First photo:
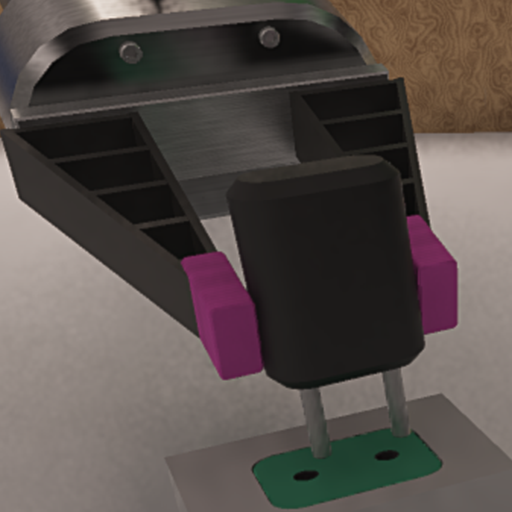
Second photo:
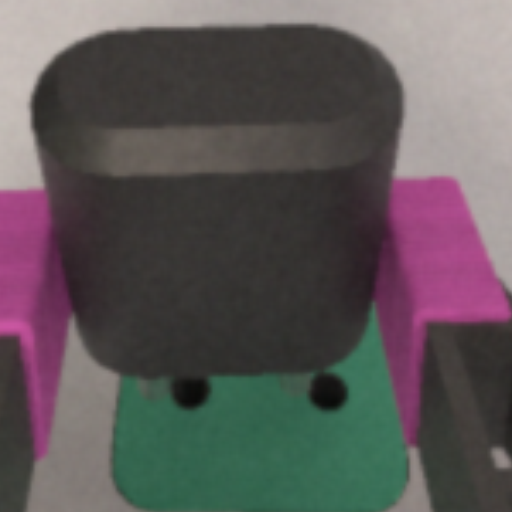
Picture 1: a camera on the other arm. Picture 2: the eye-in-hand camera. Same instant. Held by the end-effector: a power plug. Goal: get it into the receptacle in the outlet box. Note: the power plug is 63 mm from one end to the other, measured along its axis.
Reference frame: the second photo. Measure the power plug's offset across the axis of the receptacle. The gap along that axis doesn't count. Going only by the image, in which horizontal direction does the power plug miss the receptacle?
Leftward

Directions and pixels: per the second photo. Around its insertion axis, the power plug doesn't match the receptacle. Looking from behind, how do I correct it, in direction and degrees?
Clockwise by 3°

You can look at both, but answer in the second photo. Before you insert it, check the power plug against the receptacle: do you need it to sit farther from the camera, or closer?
Farther

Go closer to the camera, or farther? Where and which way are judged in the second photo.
Farther.

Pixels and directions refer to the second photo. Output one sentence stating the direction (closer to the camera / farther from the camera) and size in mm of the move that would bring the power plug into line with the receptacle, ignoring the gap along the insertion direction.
Move it 1 mm farther from the camera.
